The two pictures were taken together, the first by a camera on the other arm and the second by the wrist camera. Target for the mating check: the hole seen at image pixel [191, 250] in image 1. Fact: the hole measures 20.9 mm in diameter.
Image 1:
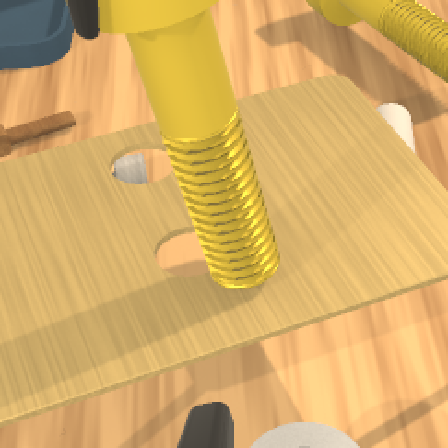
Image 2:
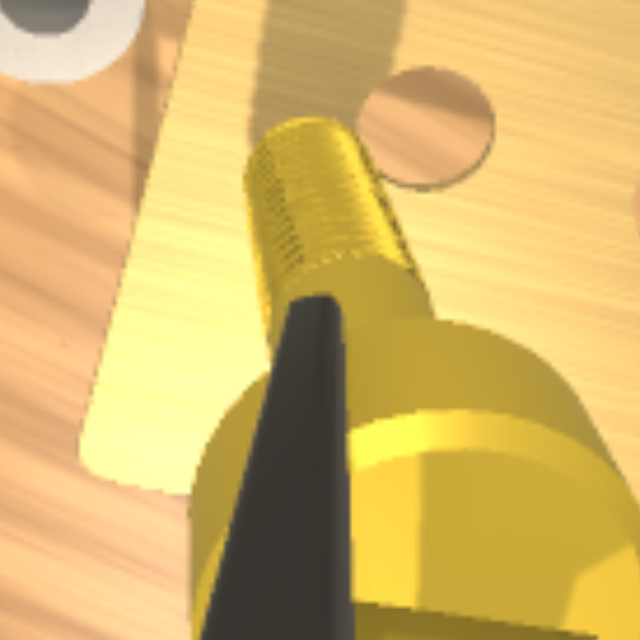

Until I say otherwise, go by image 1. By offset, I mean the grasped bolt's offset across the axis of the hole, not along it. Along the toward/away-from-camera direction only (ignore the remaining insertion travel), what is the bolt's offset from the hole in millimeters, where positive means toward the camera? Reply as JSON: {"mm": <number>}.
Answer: {"mm": 12}
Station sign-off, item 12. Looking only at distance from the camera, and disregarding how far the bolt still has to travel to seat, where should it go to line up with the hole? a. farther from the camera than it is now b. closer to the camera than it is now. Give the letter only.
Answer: a
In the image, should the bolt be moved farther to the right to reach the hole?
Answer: No
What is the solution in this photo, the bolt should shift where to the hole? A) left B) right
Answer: A
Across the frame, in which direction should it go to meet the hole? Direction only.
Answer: left
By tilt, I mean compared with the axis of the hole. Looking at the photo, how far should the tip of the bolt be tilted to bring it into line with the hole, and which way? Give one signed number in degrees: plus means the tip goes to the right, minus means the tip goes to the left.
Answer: -10°
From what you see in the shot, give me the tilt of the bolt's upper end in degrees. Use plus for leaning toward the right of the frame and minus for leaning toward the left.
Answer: -10°
